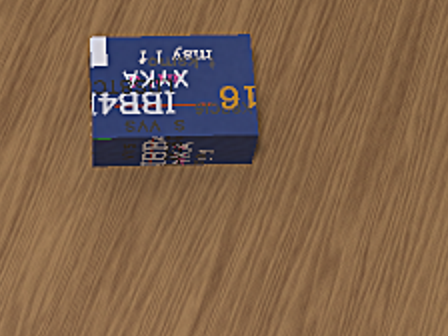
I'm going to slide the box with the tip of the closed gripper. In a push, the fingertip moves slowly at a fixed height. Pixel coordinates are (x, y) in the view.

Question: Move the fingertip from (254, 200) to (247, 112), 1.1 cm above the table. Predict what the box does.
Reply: It slides, and turns counterclockwise by about 40° (seen from above).

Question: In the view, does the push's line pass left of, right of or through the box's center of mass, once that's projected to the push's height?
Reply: Right of it

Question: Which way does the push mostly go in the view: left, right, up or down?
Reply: up
